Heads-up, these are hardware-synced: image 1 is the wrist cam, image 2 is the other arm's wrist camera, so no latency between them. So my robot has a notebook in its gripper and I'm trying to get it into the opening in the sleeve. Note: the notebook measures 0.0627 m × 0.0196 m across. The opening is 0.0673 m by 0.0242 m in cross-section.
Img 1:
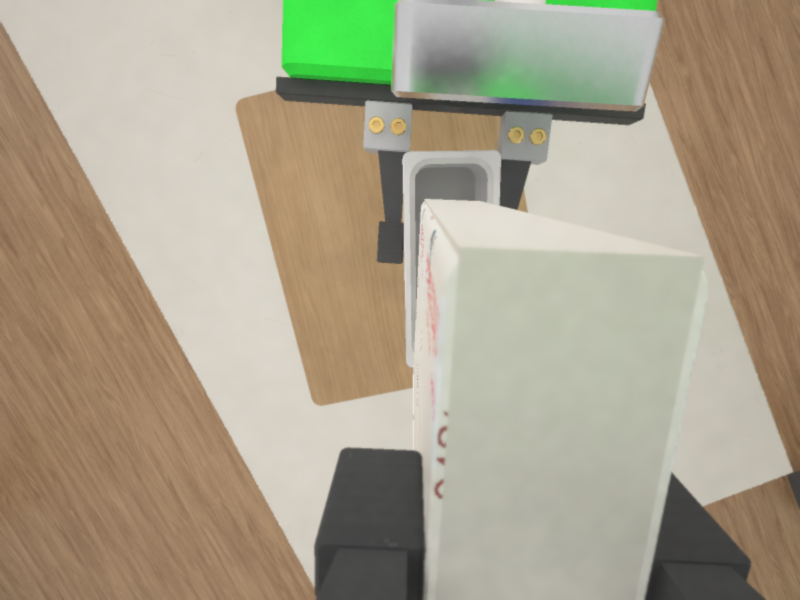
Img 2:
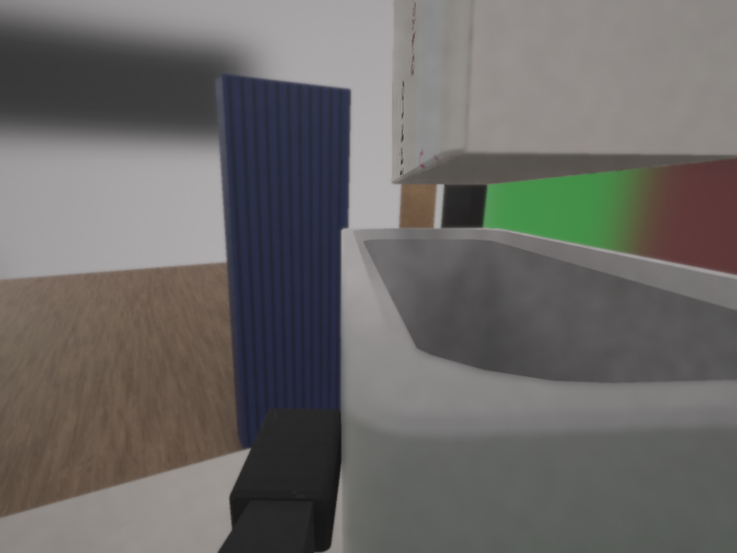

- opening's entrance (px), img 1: [450, 265]
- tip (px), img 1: [446, 297]
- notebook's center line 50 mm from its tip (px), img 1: [461, 348]
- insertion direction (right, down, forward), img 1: [0.02, -0.25, 0.97]
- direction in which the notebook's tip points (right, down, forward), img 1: [0.02, -0.25, 0.97]
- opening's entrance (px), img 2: [481, 250]
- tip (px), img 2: [478, 177]
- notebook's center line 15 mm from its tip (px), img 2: [485, 53]
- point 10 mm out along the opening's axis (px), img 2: [486, 160]
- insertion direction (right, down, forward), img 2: [-0.01, 0.98, 0.19]
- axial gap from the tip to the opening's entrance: 8.6 mm
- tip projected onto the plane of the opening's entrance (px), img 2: [475, 242]
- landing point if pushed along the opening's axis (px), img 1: [444, 291]
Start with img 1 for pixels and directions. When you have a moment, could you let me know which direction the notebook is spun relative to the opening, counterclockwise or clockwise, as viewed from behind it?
Clockwise
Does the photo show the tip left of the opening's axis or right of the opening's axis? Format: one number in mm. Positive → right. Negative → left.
-1.9
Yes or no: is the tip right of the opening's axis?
no
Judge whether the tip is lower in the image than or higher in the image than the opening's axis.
lower
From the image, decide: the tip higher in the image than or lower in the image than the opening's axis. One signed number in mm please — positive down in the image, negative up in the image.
9.1
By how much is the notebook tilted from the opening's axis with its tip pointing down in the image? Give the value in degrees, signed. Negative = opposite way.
0
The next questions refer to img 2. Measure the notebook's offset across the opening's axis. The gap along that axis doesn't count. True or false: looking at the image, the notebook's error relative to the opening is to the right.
False
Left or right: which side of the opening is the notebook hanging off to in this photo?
left
